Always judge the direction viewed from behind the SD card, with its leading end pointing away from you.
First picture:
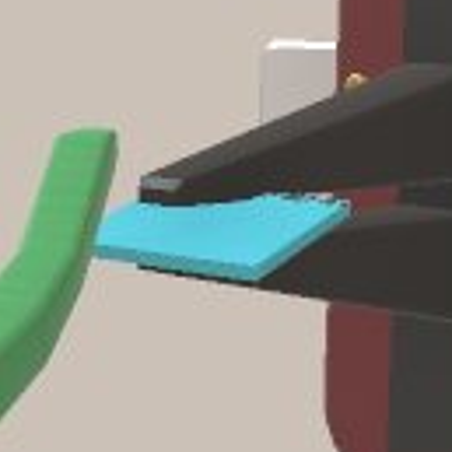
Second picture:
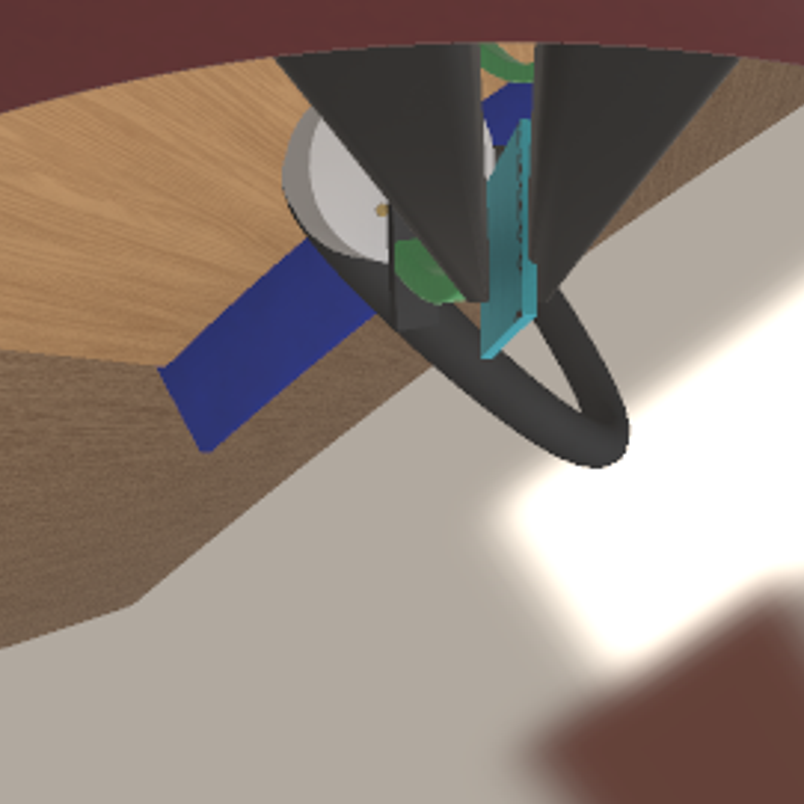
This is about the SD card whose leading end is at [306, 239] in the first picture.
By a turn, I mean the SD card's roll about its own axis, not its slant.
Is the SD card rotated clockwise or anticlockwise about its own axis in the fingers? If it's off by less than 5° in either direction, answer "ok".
Clockwise

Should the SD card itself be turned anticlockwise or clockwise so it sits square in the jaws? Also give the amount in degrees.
15.9° anticlockwise
